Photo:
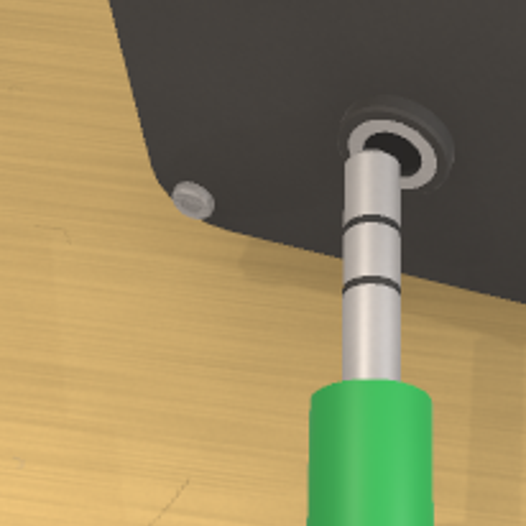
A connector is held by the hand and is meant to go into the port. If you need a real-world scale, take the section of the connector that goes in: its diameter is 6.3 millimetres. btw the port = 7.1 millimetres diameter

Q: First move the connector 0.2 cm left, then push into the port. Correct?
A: No. That move goes the wrong way. Swing the connector's back end 18° left and 4° closer to the camera, pivoting on its tip. Move the connector 0.2 cm right. Then push it straight in.

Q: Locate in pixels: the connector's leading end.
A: (372, 160)

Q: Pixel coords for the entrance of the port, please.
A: (392, 155)

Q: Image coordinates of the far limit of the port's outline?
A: (384, 174)

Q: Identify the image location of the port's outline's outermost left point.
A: (364, 143)

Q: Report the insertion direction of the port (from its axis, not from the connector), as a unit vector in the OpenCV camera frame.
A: [0.28, -0.86, 0.42]

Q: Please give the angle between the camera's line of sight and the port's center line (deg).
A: 49

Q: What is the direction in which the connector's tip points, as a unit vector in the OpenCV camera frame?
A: [0.00, -0.95, 0.30]

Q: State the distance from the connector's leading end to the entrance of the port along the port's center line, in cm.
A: 0.2

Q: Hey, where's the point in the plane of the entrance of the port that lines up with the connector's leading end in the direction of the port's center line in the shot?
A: (376, 149)

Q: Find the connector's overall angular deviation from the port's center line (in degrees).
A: 18
